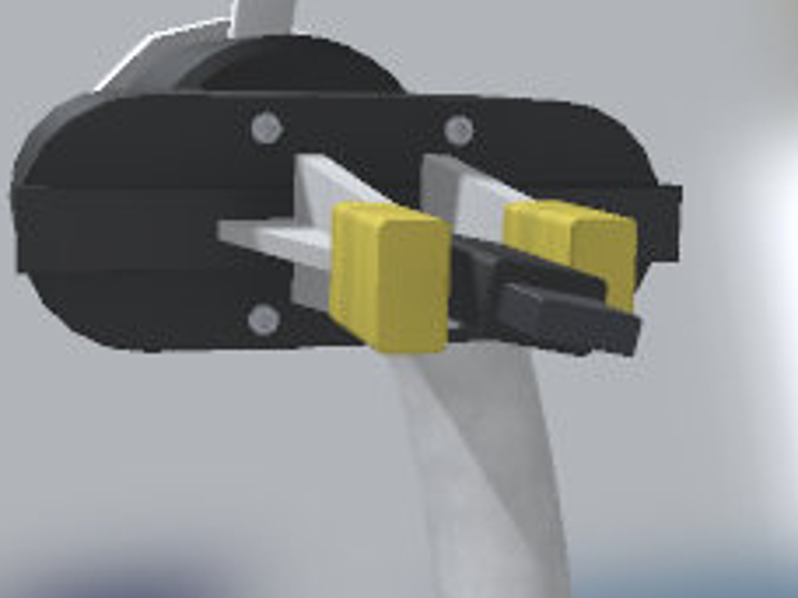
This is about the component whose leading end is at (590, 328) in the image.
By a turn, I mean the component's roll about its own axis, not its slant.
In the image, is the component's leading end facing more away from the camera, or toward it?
toward
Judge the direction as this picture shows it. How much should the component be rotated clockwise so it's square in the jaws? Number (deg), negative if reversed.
-12
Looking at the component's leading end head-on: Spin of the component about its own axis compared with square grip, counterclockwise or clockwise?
clockwise
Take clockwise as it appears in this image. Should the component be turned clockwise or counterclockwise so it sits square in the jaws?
counterclockwise
